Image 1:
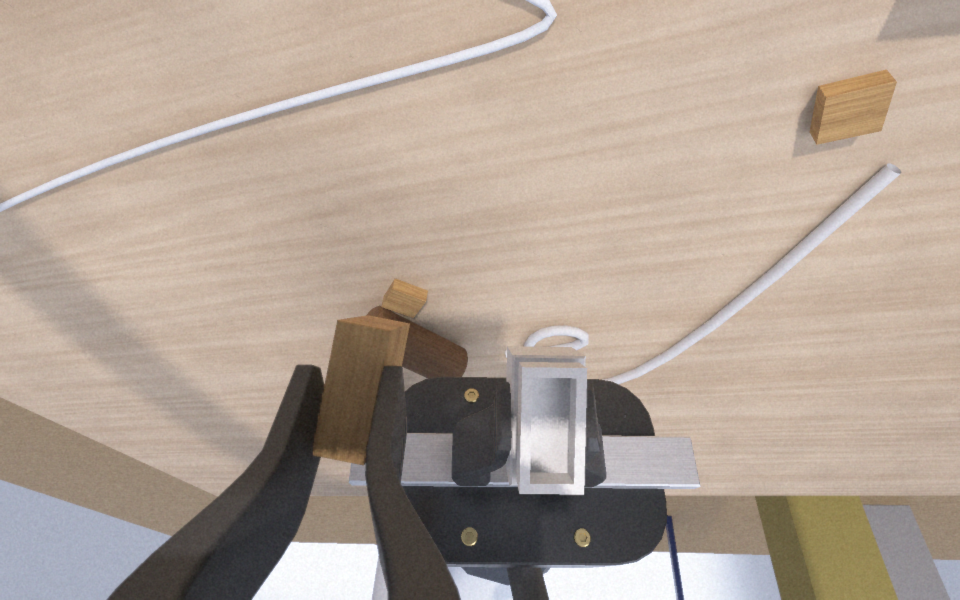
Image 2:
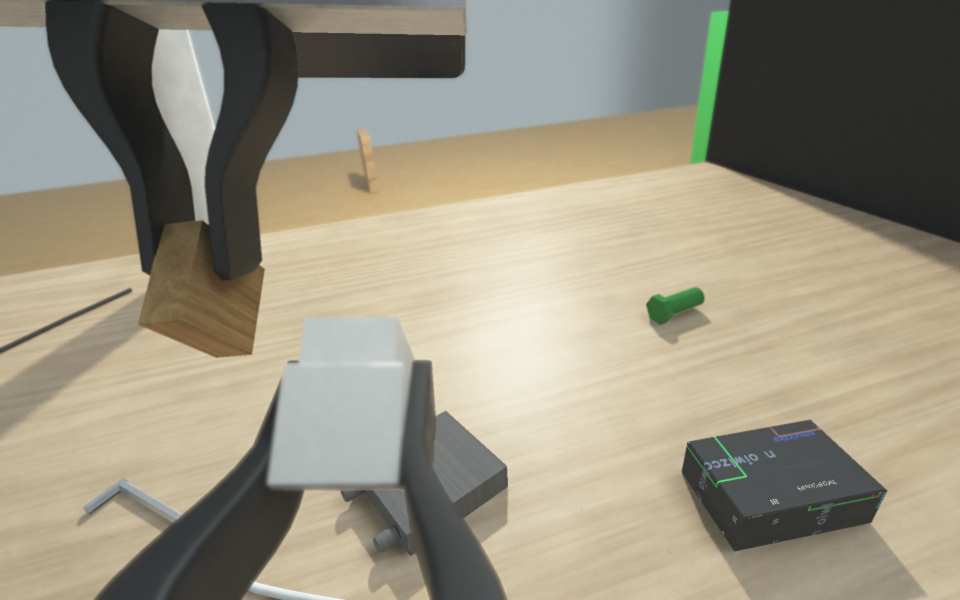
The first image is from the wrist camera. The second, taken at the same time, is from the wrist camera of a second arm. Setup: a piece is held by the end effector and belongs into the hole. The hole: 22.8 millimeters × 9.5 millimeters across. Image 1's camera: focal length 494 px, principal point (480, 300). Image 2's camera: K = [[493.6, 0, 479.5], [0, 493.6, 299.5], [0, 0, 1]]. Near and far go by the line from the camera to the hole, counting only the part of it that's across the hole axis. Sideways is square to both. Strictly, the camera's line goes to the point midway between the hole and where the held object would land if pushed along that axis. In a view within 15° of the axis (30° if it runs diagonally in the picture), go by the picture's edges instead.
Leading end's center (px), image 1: (378, 372)
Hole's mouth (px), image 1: (553, 431)
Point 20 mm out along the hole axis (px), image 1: (572, 465)
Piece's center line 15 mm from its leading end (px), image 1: (360, 385)
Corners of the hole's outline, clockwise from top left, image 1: (532, 377), (576, 378), (574, 484), (529, 483)
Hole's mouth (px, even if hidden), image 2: (368, 342)
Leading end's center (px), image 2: (200, 341)
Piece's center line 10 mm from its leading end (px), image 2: (209, 295)
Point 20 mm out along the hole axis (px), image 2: (376, 241)
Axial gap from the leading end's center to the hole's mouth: 4 mm
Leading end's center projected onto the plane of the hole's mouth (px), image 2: (196, 361)
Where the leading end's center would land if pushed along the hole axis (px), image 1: (382, 369)
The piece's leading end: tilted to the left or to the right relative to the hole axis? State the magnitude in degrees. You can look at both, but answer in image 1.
1 degree right
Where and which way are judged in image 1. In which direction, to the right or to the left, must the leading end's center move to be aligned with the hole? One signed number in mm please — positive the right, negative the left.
+36
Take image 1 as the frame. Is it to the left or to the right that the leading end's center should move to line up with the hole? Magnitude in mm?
36 mm right
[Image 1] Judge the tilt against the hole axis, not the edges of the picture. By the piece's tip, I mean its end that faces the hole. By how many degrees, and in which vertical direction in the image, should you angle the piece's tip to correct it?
2° up
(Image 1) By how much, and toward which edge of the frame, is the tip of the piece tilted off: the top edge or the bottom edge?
2° toward the bottom edge
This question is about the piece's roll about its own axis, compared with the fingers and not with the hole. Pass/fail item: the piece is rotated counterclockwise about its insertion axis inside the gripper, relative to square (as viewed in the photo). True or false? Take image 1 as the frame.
False
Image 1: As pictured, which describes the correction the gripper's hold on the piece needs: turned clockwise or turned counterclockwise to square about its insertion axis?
It needs to be turned counterclockwise.
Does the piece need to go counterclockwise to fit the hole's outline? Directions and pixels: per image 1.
Yes
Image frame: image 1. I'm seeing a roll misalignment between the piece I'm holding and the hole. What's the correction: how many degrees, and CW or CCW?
10° CCW
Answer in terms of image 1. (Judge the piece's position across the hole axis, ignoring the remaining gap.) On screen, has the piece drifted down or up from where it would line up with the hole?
Up
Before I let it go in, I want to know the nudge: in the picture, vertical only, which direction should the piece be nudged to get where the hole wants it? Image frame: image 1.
Down
